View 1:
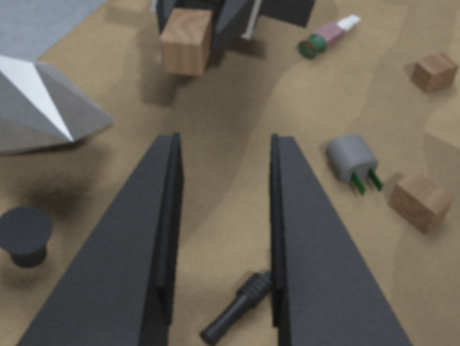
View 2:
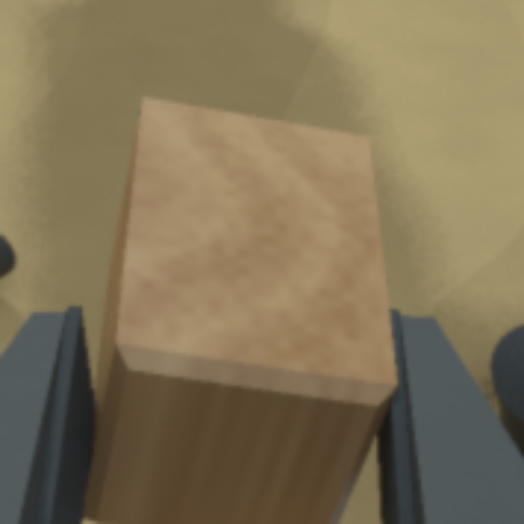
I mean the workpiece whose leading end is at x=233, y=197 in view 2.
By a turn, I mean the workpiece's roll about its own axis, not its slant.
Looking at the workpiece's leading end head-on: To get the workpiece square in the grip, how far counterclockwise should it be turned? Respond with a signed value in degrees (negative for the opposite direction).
-12.5

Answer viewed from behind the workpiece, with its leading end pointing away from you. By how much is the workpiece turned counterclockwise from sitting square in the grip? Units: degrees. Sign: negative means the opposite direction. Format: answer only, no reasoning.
-12.5
